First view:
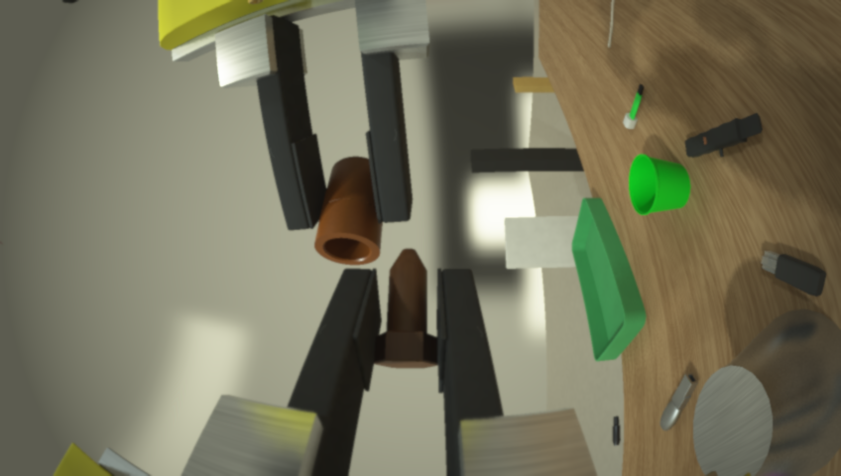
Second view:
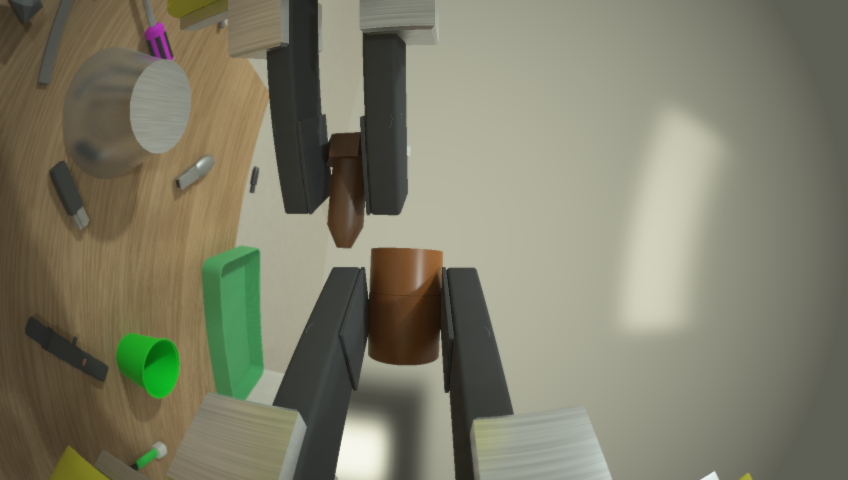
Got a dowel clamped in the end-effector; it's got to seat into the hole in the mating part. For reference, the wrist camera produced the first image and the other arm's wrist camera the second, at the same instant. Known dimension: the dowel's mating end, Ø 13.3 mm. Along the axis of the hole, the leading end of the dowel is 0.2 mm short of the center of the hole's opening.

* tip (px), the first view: [409, 251]
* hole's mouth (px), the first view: [346, 250]
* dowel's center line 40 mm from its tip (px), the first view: [406, 364]
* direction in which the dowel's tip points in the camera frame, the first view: [0.01, -0.86, 0.51]
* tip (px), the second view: [343, 247]
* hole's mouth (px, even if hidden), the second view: [407, 250]
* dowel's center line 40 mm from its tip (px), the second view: [352, 142]
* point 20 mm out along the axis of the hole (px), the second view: [409, 193]
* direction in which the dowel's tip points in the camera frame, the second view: [-0.04, 0.99, -0.10]
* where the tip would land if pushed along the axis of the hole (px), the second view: [343, 248]
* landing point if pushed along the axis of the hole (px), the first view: [409, 251]
